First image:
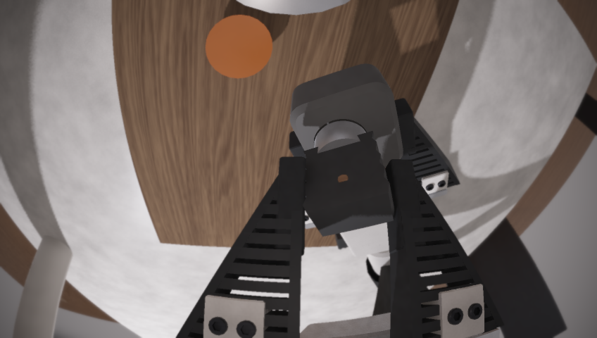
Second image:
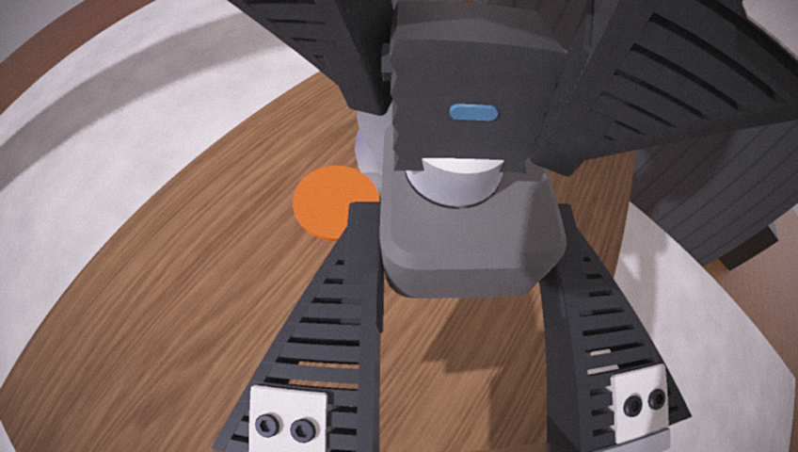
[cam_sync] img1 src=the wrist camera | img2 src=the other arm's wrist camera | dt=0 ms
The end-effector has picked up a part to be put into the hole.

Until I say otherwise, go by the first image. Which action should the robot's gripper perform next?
It's lined up and straight, so push it straight in.
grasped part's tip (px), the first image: x=341, y=142
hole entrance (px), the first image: x=341, y=141
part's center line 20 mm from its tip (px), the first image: x=346, y=176
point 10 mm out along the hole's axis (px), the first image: x=343, y=157
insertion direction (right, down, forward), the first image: [0.02, -0.71, 0.70]
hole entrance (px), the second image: x=453, y=168
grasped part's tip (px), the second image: x=453, y=168
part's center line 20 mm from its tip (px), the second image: x=464, y=103
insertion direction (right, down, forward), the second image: [0.01, 0.49, 0.87]
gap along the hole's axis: 0.2 mm
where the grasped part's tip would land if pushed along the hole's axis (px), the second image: x=453, y=168
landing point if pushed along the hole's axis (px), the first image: x=341, y=142
